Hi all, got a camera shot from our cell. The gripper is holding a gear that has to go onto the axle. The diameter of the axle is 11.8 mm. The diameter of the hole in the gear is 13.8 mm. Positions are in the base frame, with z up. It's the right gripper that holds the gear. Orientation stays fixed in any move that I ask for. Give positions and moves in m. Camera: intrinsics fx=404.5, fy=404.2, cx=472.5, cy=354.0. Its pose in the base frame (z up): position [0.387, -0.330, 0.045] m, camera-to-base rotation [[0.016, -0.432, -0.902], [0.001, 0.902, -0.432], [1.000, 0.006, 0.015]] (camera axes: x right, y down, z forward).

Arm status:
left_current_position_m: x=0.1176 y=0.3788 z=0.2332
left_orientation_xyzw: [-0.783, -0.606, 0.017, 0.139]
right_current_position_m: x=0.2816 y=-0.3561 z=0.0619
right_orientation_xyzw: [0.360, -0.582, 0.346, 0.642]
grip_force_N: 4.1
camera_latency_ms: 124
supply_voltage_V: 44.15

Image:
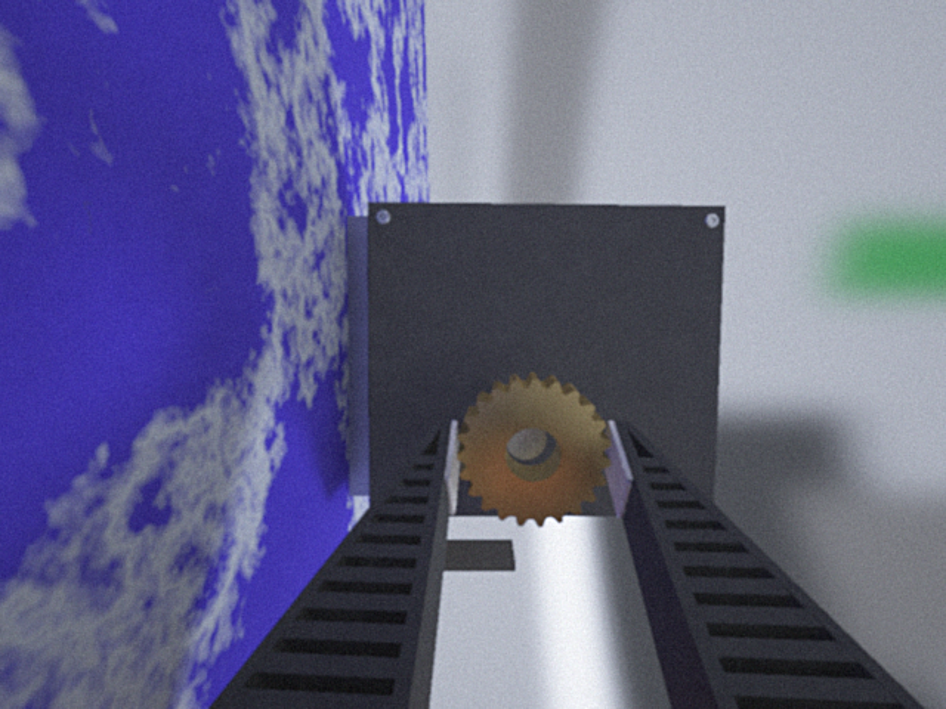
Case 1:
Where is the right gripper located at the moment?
x=0.2816 y=-0.3561 z=0.0619
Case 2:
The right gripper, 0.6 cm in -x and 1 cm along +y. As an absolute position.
x=0.2756 y=-0.3461 z=0.0619
